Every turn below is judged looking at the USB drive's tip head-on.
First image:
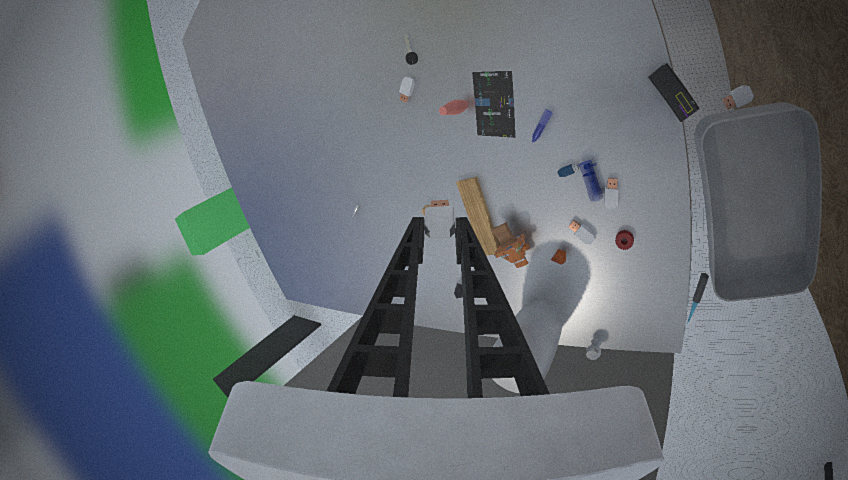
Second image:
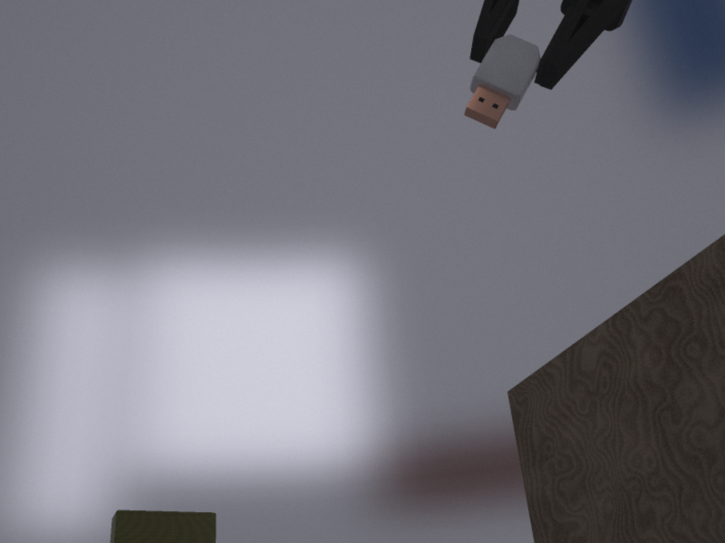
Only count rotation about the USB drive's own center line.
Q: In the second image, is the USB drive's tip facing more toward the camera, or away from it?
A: Toward
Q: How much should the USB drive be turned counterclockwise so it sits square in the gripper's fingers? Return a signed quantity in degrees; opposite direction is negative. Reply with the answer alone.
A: +5
